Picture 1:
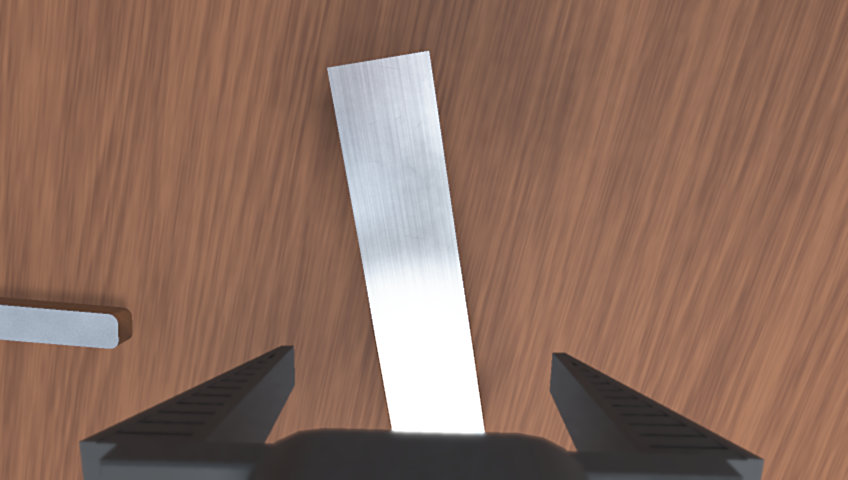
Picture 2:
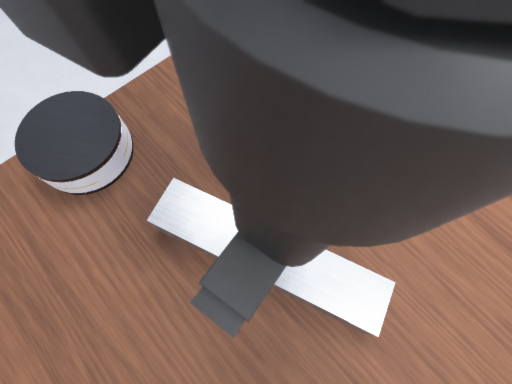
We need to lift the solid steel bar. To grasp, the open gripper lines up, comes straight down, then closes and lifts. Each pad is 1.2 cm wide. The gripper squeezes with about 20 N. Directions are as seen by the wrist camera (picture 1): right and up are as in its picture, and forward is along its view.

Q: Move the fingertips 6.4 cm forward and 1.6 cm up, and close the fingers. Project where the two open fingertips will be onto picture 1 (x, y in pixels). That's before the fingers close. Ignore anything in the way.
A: (338, 284) and (507, 288)

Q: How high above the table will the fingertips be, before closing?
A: 2.7 cm

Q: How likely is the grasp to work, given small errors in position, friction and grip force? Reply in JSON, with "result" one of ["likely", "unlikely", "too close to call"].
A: {"result": "too close to call"}

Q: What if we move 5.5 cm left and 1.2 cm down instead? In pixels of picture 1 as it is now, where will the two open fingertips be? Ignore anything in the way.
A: (98, 406) and (354, 413)

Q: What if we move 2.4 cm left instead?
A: (207, 365) and (463, 371)

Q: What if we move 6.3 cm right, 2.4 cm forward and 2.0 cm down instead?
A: (502, 402) and (717, 408)
